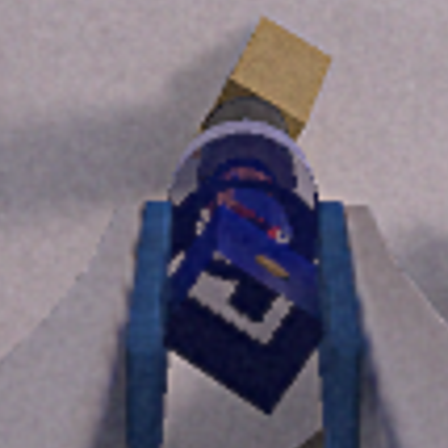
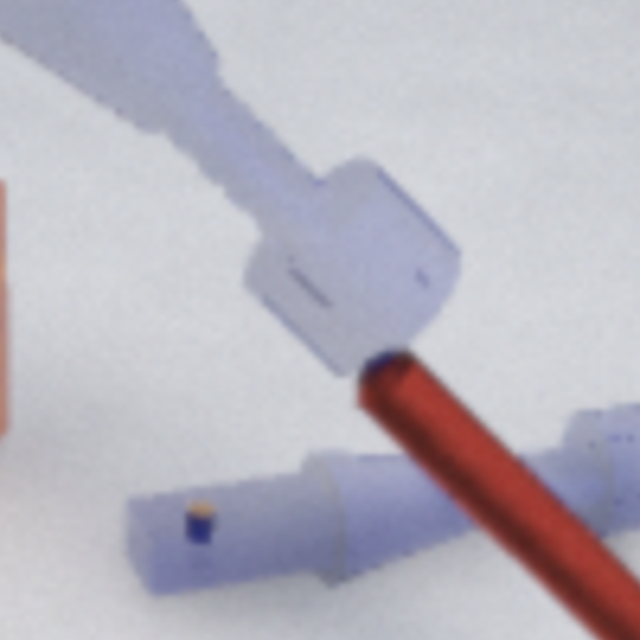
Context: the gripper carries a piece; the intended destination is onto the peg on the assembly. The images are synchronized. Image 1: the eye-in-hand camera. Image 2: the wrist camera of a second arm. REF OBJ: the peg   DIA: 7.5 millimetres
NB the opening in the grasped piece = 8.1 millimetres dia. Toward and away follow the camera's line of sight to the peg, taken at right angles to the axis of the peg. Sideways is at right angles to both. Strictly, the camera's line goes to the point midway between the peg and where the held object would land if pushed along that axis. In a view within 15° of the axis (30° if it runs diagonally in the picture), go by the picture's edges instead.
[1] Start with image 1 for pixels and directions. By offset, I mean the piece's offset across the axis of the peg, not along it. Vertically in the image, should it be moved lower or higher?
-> Lower
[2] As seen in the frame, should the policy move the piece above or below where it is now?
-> Below
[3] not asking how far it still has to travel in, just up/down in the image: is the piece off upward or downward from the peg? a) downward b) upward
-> b
